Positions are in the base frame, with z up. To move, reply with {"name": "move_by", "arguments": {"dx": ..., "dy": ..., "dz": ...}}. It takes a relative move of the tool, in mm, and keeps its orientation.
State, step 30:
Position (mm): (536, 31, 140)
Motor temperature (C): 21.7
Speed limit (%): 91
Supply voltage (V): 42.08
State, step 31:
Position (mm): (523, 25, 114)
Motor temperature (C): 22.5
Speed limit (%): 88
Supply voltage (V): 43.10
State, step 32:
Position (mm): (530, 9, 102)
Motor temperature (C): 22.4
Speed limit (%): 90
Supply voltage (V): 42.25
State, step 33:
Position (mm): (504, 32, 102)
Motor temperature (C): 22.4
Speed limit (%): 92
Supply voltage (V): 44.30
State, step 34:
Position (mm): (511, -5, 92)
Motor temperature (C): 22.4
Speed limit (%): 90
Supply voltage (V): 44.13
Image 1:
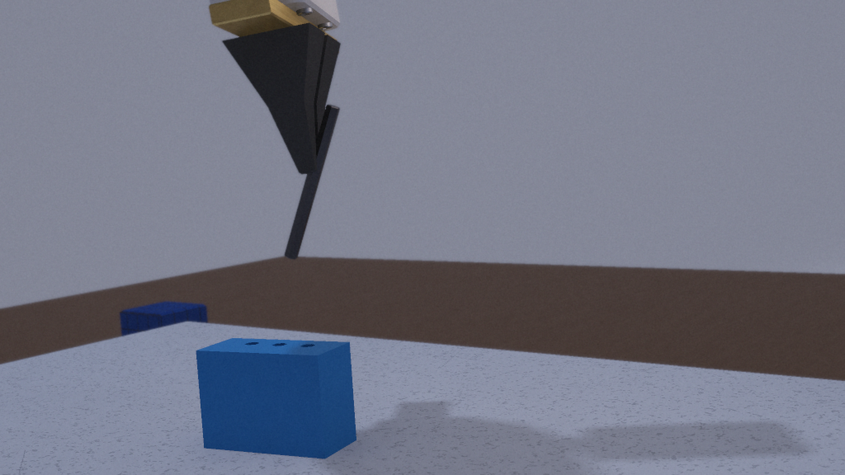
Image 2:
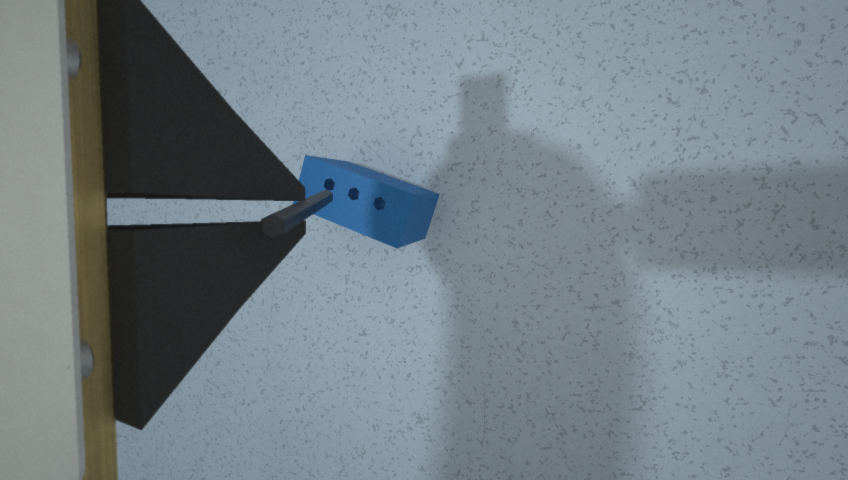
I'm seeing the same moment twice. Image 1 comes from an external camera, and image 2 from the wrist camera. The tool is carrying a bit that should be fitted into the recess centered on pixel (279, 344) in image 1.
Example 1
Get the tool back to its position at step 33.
{"name": "move_by", "arguments": {"dx": -7, "dy": 37, "dz": 10}}
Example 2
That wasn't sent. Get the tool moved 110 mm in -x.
{"name": "move_by", "arguments": {"dx": -110, "dy": 0, "dz": 0}}
